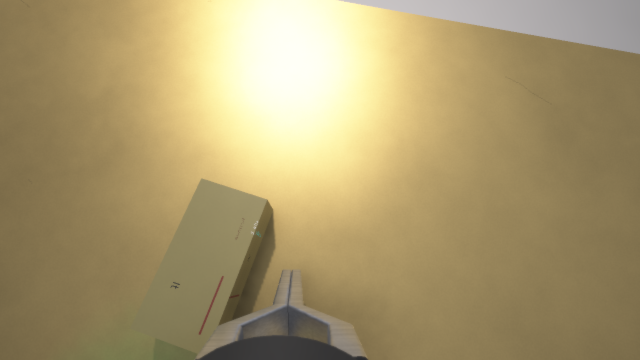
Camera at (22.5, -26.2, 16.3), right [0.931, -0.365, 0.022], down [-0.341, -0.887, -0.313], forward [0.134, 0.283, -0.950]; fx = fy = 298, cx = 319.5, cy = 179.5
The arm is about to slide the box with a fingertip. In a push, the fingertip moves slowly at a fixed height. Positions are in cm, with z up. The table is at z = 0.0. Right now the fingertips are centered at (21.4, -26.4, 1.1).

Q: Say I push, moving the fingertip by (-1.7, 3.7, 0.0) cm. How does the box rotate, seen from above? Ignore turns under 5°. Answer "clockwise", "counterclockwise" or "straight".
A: counterclockwise
